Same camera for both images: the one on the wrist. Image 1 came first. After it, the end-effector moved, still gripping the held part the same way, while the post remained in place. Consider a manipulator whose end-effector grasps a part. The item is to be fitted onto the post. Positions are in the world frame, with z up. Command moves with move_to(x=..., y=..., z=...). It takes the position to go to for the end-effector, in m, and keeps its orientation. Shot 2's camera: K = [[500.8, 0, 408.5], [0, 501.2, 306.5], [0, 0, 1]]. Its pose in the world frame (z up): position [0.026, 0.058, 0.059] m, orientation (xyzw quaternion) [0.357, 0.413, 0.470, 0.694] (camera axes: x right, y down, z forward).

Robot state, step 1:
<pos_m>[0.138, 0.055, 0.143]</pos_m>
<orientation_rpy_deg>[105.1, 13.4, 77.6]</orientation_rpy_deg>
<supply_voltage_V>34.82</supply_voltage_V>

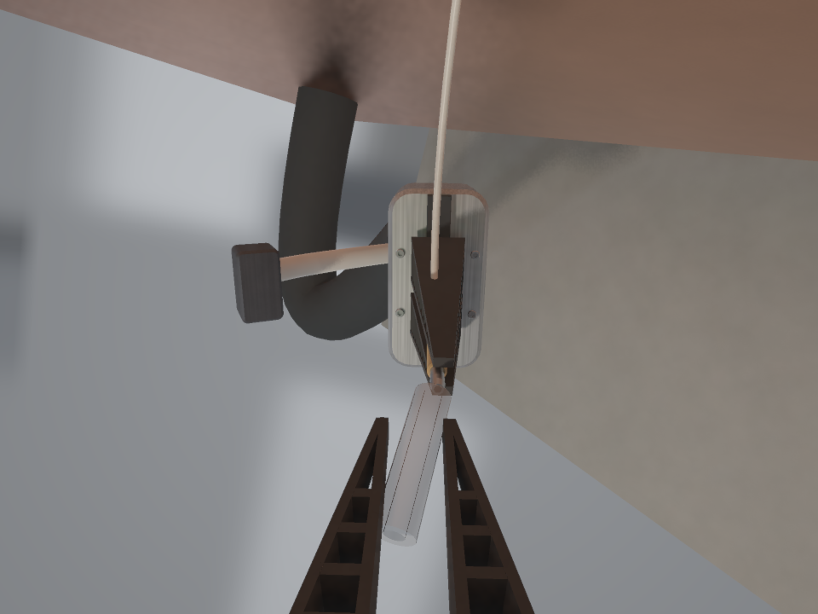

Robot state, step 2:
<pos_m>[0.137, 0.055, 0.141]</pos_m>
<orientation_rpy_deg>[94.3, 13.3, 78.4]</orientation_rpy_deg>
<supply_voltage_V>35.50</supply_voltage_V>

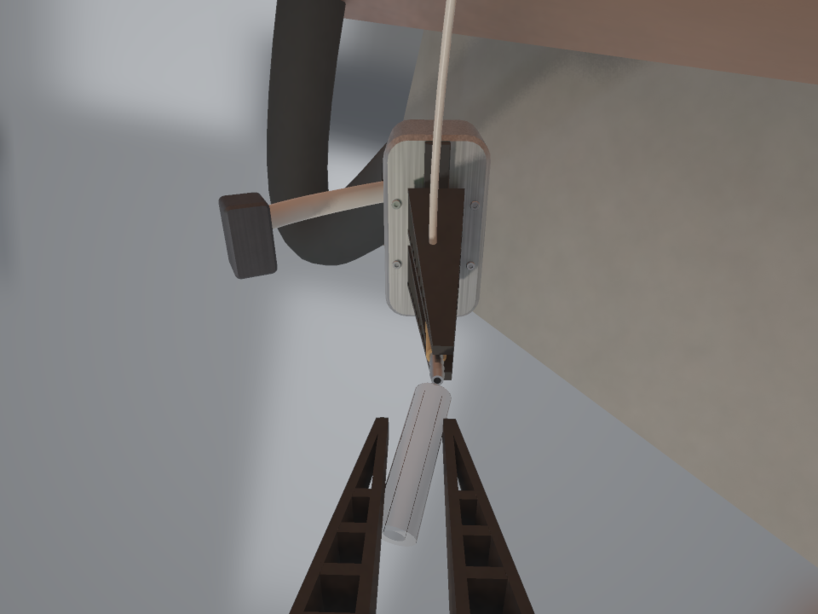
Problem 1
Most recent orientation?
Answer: [94.3, 13.3, 78.4]
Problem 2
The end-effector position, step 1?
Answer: [0.138, 0.055, 0.143]
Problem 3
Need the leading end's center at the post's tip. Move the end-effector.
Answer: move_to(x=0.151, y=0.055, z=0.145)
